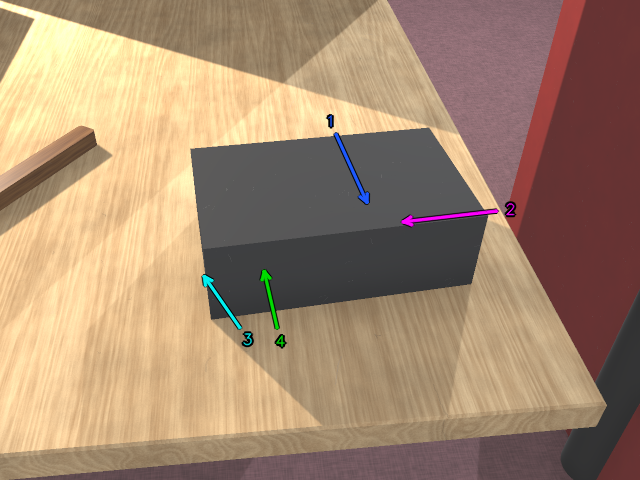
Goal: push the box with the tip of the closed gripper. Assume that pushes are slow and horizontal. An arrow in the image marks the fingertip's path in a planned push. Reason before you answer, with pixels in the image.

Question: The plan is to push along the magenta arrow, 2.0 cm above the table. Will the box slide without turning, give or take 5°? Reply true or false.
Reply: Center of mass: (329, 215)
Path: (496, 211) to (403, 221)
The line of the push goes through the center of mass.
That leaves almost no lever to turn it.
Answer: true
